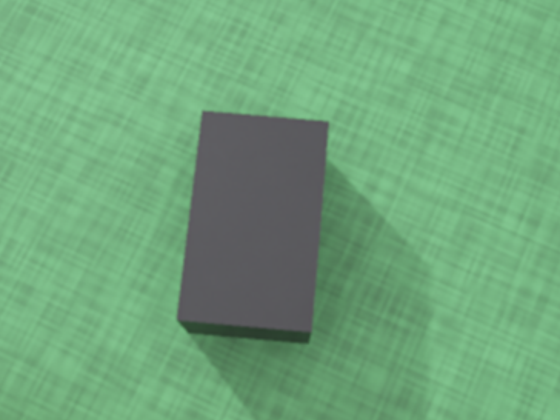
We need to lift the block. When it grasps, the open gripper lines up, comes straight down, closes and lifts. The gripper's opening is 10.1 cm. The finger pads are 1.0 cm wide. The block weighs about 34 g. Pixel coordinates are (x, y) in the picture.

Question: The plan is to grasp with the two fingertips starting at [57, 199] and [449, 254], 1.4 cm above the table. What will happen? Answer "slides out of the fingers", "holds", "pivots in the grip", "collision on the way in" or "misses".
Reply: holds
